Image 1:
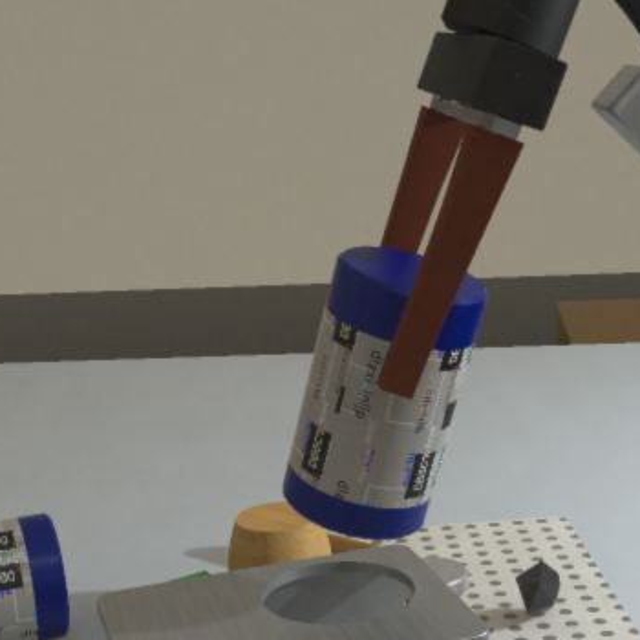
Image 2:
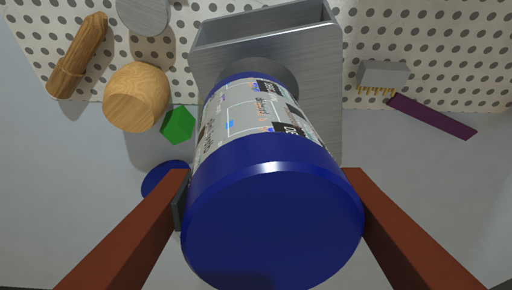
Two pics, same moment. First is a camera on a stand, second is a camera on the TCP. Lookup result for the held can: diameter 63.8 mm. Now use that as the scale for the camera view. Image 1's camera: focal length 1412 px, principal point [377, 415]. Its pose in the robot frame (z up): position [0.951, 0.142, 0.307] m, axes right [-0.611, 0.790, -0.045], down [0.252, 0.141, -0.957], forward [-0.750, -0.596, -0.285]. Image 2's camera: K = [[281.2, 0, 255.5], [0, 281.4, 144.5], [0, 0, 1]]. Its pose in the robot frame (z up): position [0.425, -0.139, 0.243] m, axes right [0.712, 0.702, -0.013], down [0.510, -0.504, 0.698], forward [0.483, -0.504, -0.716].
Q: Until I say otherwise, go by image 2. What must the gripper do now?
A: Tilt the held can's back end 6.0° left and 15.8° farther from the camera, pivoting on its leading end. Shift the held can 4 mm right and 9 mm farther from the camera. Then slide it straight in.
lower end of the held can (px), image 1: [352, 506]
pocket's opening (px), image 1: [338, 591]
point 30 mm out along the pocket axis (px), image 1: [334, 527]
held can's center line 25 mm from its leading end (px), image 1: [365, 455]
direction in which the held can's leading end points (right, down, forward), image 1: [-0.24, 0.90, 0.35]
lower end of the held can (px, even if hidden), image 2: [249, 117]
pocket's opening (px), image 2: [256, 96]
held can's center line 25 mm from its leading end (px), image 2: [252, 134]
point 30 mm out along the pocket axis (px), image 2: [255, 120]
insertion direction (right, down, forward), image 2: [0.01, -0.70, 0.72]
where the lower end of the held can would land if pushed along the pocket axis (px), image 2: [250, 87]
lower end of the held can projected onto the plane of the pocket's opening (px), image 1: [356, 585]
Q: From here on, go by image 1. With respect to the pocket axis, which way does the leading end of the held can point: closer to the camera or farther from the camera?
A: farther
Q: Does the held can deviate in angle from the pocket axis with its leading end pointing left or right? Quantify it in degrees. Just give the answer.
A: 16.0° left
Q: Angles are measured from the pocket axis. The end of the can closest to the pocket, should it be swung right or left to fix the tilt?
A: It should be swung right.
